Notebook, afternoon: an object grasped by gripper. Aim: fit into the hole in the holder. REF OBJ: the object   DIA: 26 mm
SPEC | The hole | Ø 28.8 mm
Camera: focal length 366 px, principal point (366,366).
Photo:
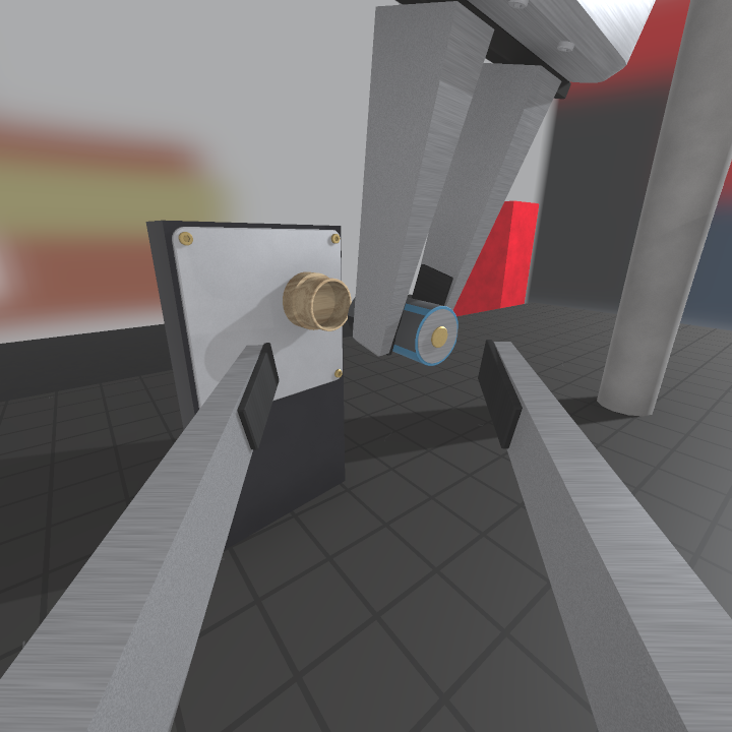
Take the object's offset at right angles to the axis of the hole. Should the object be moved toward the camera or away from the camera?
away from the camera
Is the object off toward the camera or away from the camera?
toward the camera
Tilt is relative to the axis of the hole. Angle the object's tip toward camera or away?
toward
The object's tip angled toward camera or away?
away
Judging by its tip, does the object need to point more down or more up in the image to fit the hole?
down
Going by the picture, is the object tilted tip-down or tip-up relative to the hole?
tip-up
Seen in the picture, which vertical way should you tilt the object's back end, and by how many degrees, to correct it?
Up, 4°
